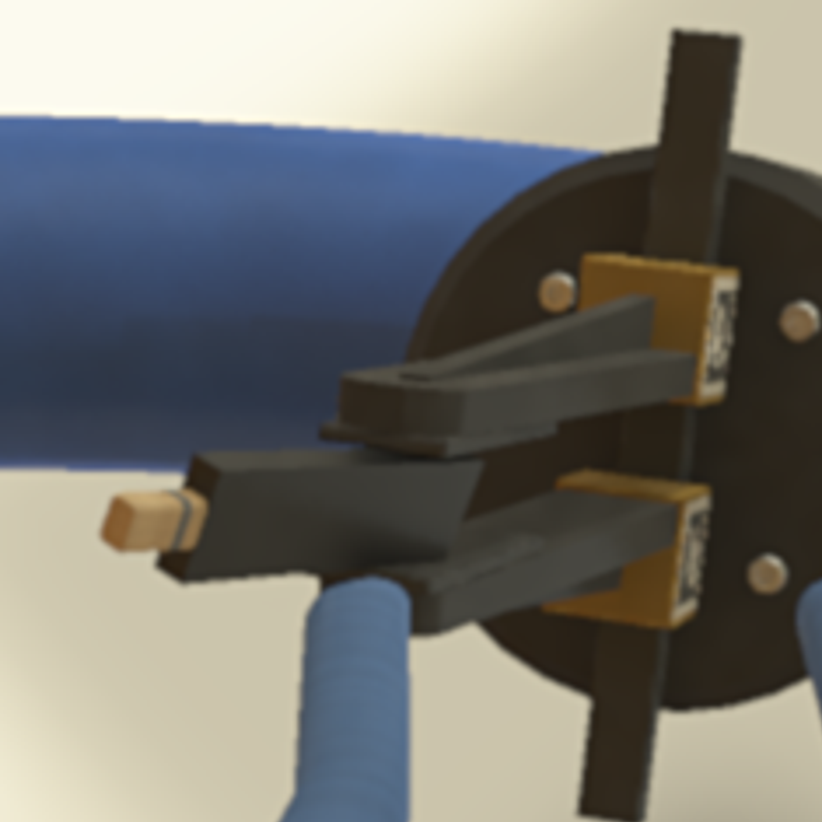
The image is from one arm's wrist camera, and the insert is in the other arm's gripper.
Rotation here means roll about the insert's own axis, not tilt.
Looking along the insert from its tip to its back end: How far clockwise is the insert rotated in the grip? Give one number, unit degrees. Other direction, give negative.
17.1

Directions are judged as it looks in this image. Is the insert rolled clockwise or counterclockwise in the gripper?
clockwise

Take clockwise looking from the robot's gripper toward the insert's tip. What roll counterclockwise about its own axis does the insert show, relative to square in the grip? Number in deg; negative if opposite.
17.1
